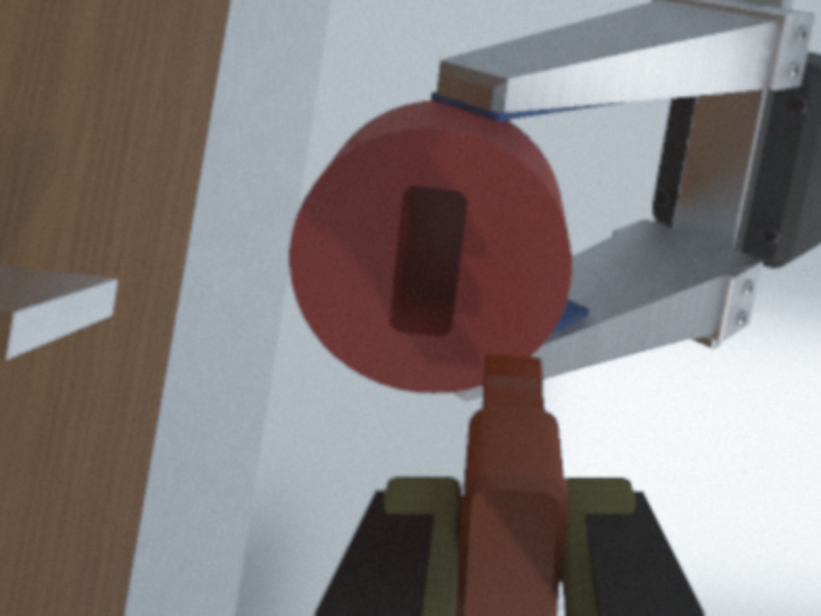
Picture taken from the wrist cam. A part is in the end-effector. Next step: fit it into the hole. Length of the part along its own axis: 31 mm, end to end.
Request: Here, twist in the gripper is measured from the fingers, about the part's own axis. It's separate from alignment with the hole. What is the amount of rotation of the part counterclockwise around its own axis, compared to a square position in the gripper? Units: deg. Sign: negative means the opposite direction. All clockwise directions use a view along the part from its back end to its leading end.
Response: -3

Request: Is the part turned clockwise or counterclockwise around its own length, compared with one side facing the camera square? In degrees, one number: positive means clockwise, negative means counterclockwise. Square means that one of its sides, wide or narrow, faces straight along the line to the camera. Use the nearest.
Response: 3

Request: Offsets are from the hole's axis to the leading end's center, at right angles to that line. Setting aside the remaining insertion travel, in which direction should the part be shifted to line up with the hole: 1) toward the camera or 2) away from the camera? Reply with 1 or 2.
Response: 1

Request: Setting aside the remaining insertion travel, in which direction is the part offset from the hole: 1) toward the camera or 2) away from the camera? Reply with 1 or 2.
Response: 2

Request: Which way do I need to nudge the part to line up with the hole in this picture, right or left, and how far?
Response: Left, 14.0 mm

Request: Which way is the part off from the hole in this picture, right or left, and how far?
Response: Right, 14.0 mm

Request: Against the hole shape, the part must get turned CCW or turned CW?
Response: CW

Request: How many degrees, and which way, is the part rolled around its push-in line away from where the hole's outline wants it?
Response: 4° counterclockwise.

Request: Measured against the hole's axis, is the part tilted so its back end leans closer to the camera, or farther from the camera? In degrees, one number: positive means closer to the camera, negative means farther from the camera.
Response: 0

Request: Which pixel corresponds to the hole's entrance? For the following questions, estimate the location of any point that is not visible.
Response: (427, 262)

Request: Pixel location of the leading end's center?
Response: (509, 418)

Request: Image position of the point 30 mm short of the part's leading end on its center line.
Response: (509, 580)

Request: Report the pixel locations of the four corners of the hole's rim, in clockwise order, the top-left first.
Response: (403, 183), (469, 192), (450, 338), (387, 330)

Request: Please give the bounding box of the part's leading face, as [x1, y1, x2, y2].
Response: [477, 354, 542, 480]

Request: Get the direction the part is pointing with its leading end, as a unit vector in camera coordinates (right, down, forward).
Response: [0.00, -0.22, 0.97]

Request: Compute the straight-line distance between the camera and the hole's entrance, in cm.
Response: 12.6 cm

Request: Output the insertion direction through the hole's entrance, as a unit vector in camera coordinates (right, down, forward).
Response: [0.00, -0.22, 0.97]

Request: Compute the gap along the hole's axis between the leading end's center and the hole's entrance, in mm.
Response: 9.7 mm

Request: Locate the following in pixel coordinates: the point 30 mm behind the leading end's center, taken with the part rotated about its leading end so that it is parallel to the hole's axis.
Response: (509, 580)

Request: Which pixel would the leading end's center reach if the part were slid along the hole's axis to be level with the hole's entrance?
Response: (509, 382)

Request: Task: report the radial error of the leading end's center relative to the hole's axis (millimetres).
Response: 22.9 mm
